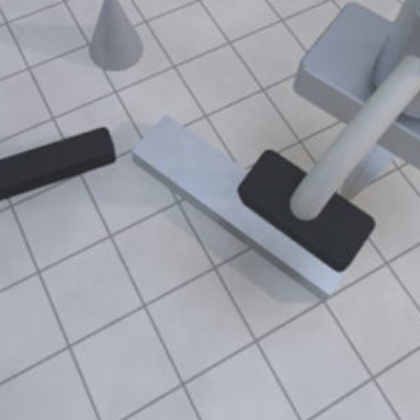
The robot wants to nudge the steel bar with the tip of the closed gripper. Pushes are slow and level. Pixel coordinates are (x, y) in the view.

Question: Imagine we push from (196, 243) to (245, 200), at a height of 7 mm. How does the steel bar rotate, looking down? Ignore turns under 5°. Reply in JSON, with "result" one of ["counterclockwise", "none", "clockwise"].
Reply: {"result": "none"}
